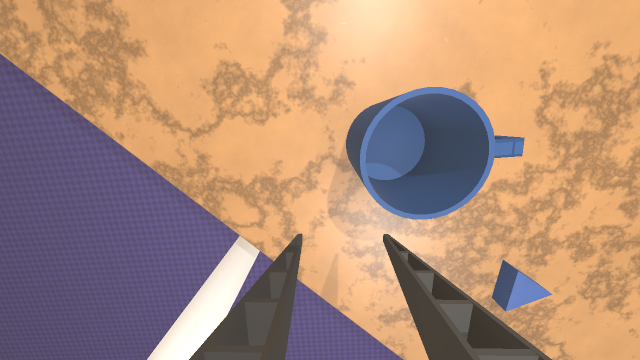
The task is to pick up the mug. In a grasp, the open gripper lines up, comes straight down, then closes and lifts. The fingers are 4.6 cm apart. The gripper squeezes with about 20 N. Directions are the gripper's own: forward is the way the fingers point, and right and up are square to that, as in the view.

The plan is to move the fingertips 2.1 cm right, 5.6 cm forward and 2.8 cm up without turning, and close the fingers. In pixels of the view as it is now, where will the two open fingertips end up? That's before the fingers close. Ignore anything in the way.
(335, 170) and (394, 170)

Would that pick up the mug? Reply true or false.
true

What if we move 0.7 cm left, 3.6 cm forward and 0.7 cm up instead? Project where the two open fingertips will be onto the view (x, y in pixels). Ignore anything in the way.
(297, 204) and (361, 203)

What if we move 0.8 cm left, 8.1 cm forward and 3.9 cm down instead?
(303, 234) and (351, 234)

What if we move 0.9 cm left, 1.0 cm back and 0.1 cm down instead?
(284, 247) and (370, 247)

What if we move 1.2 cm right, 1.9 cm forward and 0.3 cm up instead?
(323, 218) and (394, 218)

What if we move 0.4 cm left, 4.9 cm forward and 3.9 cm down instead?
(304, 252) and (361, 252)

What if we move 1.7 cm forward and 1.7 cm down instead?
(305, 248) and (375, 249)

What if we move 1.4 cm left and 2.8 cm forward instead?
(286, 217) and (353, 217)

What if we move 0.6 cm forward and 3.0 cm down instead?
(304, 276) and (377, 276)
